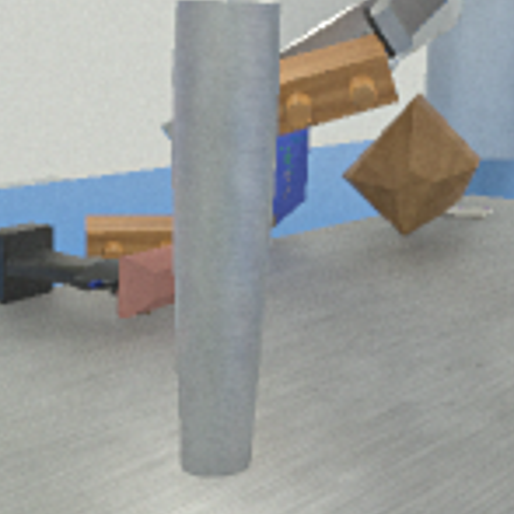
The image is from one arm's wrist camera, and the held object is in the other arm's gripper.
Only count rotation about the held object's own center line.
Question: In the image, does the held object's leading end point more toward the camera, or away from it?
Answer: Toward
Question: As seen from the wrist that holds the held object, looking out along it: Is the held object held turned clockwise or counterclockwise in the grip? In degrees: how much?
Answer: 17° counterclockwise
